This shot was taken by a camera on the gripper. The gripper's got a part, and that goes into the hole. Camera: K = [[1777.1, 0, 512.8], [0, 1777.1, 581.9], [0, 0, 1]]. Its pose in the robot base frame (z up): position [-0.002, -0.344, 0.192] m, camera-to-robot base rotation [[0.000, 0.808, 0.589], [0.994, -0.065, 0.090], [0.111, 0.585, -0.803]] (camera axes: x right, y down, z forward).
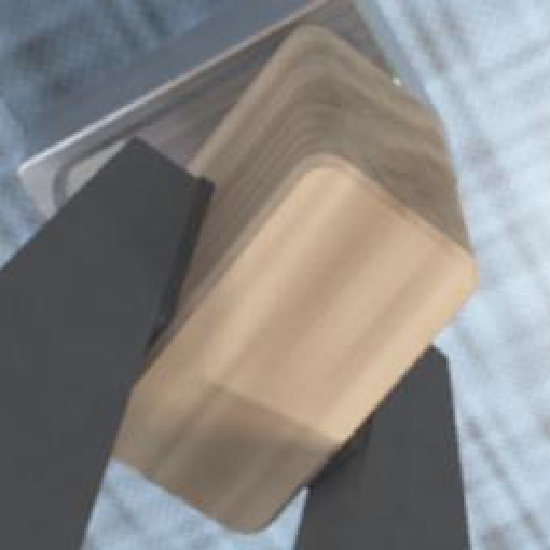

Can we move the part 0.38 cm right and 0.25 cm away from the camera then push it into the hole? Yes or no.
No. That move goes the wrong way. Swing the part's back end 3 degrees away from the camera, pivoting on its leading end. Roll it 22 degrees clockwise, as seen from its back end. Move the part 0.38 cm left and 0.25 cm away from the camera. Then guide it straight in.
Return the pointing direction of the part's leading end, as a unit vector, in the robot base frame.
[0.05, -0.01, -1.00]
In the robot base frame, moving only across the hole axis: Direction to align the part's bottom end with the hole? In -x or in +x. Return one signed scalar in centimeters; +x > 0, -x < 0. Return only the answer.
0.22
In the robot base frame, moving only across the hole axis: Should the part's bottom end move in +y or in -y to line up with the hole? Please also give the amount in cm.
0.40 cm -y
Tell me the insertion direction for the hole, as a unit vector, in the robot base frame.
[0.00, 0.00, -1.00]
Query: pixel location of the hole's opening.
[241, 182]
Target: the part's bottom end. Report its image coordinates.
[278, 197]
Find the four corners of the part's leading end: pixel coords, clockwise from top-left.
[308, 21], [441, 126], [252, 355], [119, 265]
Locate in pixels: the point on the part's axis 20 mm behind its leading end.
[281, 277]
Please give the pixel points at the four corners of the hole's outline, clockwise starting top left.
[51, 183], [337, 26], [426, 182], [154, 325]
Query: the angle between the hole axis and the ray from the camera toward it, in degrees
23
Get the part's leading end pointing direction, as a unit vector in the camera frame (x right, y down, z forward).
[-0.12, -0.55, 0.83]
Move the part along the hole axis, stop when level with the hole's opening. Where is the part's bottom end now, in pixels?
[278, 161]
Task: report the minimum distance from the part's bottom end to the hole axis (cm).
0.46
